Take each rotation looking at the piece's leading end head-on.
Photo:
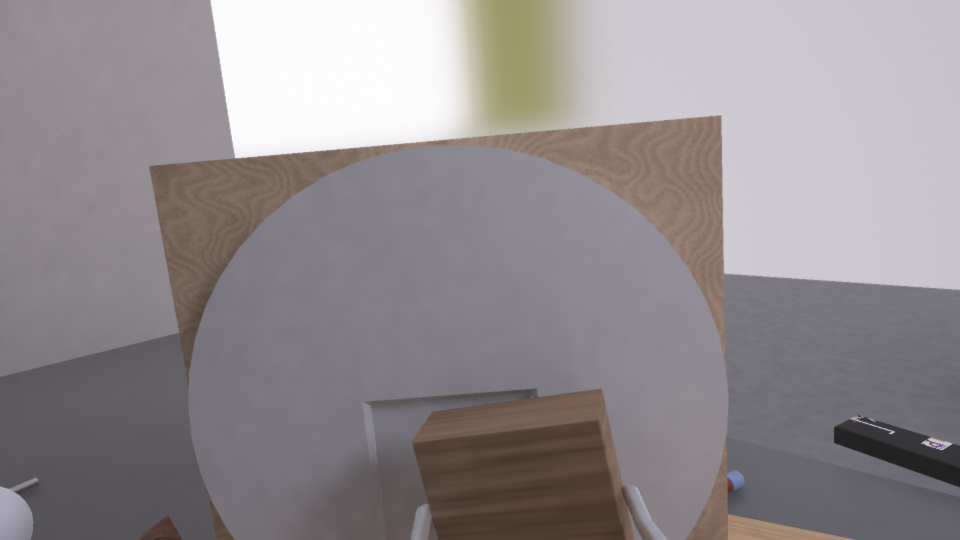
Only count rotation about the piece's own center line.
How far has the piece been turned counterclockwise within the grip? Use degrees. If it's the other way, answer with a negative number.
-7
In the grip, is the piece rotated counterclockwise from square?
No
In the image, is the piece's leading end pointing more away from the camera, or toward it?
Away
